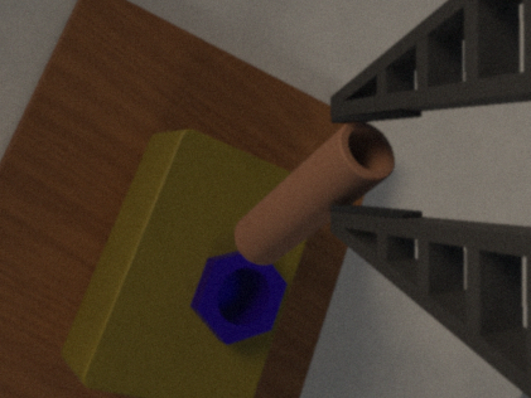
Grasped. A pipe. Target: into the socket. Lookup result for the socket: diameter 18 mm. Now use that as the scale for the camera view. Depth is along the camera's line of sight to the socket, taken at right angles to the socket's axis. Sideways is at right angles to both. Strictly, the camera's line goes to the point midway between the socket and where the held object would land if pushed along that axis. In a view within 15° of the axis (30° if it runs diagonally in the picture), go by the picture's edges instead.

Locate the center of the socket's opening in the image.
(244, 296)
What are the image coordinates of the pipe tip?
(260, 239)
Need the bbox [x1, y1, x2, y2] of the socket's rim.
[217, 267, 269, 324]
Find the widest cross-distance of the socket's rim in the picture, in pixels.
59
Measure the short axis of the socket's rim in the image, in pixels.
50
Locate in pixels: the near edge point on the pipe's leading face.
(234, 232)
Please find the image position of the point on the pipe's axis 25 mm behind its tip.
(301, 204)
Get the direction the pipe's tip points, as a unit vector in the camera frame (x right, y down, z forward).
[-0.57, 0.48, 0.67]
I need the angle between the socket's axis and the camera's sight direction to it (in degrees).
26
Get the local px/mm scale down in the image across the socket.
3.3
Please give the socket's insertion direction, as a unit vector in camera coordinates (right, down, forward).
[-0.59, 0.04, 0.81]
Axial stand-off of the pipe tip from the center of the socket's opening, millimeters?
17 mm
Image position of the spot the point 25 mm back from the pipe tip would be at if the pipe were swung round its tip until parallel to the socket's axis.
(301, 247)
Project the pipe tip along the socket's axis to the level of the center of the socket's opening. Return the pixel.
(236, 234)
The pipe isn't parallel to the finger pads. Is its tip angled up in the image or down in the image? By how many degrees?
27° down
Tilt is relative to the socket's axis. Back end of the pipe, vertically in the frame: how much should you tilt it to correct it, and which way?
26°, down
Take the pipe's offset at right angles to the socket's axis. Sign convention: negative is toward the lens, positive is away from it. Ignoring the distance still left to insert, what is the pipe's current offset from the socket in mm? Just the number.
-10
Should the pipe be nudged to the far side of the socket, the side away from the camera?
Yes
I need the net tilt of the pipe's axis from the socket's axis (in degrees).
27
